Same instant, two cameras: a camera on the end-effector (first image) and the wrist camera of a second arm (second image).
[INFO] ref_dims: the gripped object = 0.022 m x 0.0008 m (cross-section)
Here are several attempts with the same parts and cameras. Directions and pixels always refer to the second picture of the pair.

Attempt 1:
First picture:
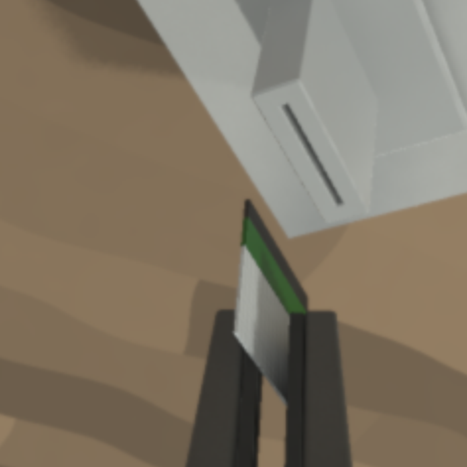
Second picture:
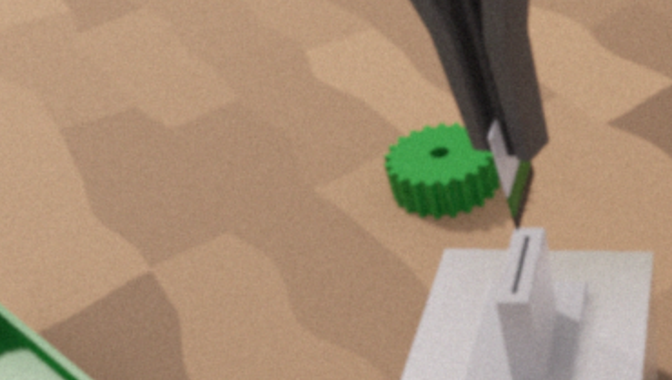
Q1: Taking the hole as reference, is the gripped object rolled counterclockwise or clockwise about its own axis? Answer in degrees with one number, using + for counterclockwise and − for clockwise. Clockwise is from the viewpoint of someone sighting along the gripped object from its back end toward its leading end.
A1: -1.5
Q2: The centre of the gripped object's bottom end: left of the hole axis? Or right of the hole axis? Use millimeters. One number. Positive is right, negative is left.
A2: 3.7
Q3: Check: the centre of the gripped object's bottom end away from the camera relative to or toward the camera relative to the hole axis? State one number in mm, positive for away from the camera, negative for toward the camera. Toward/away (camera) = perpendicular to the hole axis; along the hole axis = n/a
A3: -1.1
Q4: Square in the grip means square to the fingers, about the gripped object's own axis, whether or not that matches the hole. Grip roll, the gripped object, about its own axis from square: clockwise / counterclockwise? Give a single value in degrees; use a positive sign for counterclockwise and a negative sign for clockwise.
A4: 22.7
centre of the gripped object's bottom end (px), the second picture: (525, 201)
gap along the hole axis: 20.2 mm

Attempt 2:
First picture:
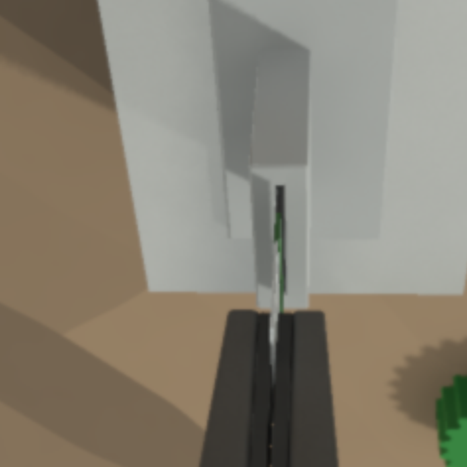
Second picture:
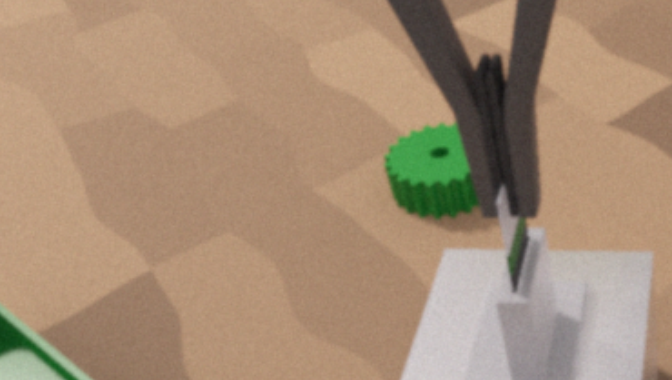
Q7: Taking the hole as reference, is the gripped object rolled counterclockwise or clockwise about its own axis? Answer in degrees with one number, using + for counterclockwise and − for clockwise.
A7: 0.0
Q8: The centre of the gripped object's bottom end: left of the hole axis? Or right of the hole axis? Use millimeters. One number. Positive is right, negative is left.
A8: 0.0
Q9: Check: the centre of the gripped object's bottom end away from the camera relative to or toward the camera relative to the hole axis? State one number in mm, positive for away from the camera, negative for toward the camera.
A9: 0.0
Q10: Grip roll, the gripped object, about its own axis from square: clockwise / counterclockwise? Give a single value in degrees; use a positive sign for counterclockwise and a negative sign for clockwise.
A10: 0.0
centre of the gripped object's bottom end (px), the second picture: (520, 258)
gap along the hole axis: 1.7 mm

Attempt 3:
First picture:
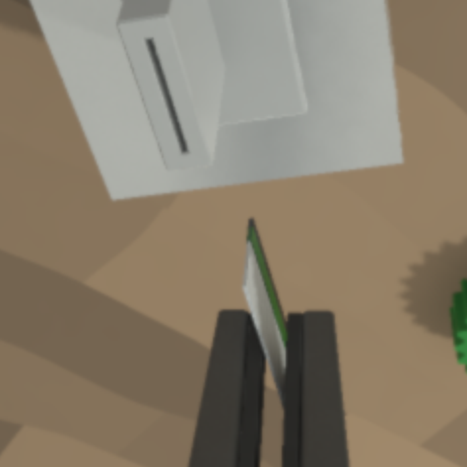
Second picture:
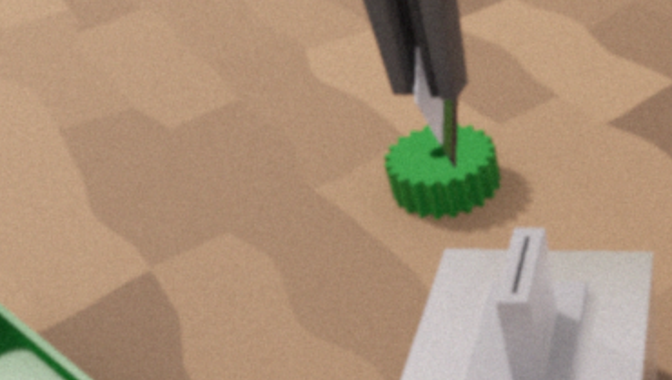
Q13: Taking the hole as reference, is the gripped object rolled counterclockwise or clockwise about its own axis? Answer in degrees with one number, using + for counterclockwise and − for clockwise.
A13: 5.7
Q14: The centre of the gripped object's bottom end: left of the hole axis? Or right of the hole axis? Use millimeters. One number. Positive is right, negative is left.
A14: -9.9
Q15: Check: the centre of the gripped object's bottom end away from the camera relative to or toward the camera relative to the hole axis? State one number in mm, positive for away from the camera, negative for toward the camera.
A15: 20.9
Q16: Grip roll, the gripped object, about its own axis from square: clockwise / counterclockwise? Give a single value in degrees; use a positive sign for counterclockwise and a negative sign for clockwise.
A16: 15.6
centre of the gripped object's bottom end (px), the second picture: (456, 131)
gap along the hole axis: 28.8 mm

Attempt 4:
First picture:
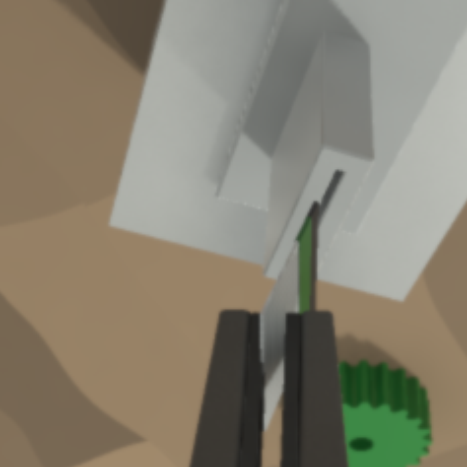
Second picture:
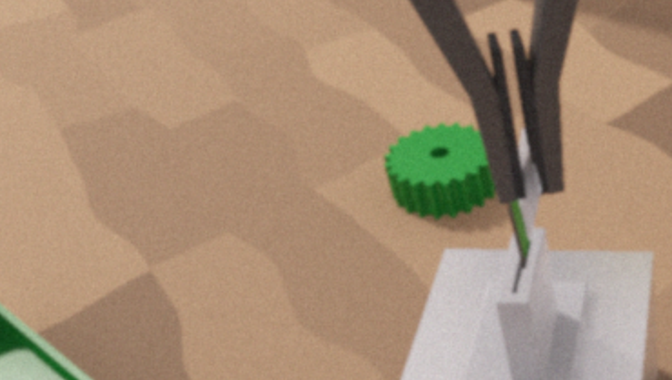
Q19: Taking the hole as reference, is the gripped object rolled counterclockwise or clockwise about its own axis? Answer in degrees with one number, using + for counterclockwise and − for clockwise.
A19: 19.3
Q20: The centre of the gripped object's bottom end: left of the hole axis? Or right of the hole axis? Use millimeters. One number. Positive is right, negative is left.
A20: -0.1
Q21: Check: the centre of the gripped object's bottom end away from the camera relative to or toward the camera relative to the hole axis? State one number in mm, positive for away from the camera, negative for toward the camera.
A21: 0.1
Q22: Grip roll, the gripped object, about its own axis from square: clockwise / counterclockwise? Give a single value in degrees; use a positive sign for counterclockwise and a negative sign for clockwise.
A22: -0.9
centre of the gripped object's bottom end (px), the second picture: (516, 238)
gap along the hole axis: 8.4 mm

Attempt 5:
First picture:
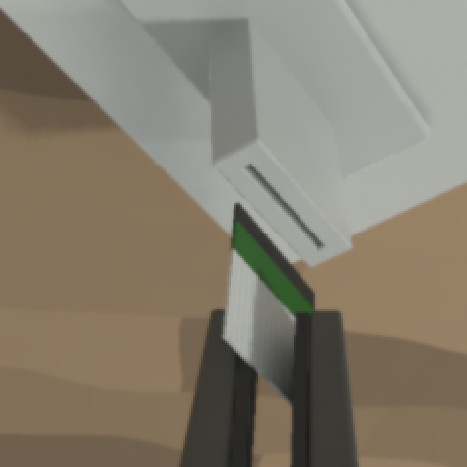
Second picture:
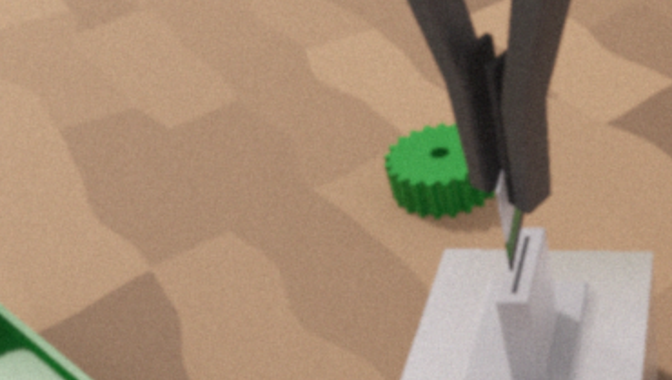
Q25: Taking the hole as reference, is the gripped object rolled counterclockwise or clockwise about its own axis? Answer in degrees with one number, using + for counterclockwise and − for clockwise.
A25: -0.1
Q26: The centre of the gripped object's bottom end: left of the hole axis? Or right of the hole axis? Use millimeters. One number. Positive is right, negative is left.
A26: 0.3
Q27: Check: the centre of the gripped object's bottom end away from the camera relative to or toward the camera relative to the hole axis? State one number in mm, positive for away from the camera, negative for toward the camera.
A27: -2.6
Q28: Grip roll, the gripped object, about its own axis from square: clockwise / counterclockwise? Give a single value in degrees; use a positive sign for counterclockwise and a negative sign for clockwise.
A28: 30.9
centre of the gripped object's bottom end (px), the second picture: (518, 238)
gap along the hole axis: 10.3 mm

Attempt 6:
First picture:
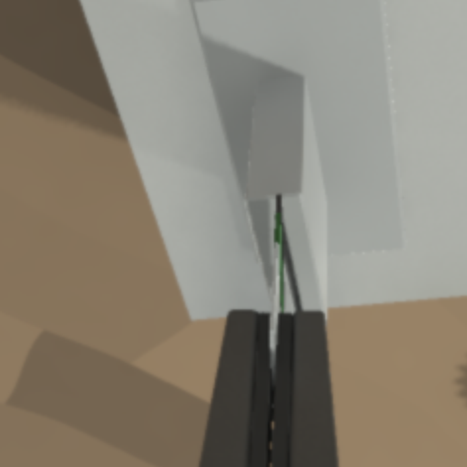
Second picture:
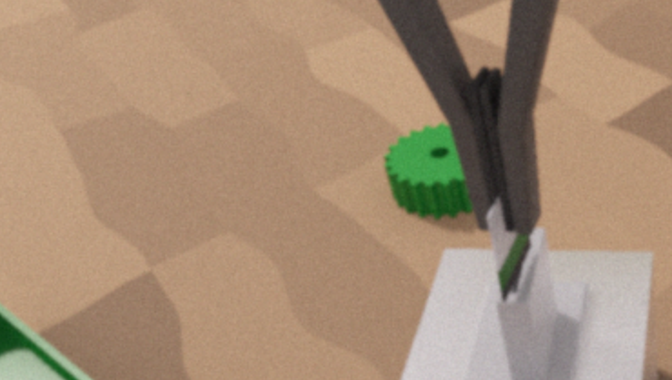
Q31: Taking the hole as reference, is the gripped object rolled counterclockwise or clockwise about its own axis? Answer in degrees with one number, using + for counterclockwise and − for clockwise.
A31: -8.3
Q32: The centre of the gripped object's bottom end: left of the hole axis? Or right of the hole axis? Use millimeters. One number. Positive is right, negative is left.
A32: -1.3
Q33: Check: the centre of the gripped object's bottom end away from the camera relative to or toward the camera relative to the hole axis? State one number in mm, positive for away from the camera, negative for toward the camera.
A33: -5.8
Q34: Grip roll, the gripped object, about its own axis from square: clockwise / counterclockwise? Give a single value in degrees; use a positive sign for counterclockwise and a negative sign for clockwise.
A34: 0.0
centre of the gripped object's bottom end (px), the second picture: (517, 273)
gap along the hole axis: 1.9 mm
